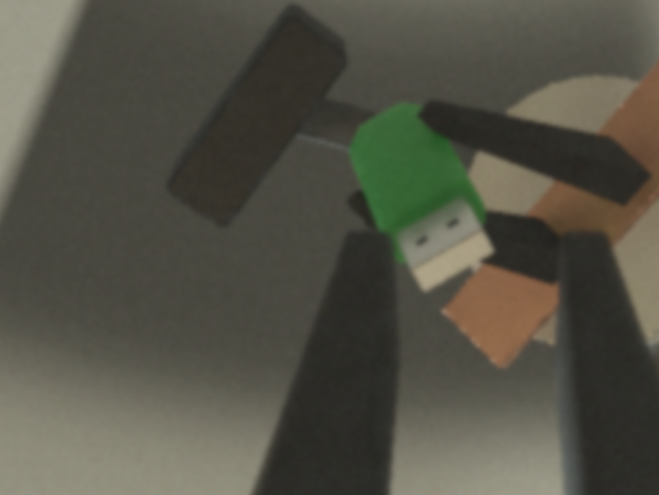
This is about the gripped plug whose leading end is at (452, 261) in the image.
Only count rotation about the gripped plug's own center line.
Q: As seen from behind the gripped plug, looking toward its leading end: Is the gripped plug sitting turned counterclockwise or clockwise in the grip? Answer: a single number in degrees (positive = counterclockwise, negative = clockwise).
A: 22

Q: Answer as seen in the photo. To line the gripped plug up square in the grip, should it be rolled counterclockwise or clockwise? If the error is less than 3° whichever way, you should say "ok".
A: counterclockwise

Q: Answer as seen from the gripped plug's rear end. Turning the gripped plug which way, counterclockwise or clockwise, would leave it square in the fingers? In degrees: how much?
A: 22° clockwise
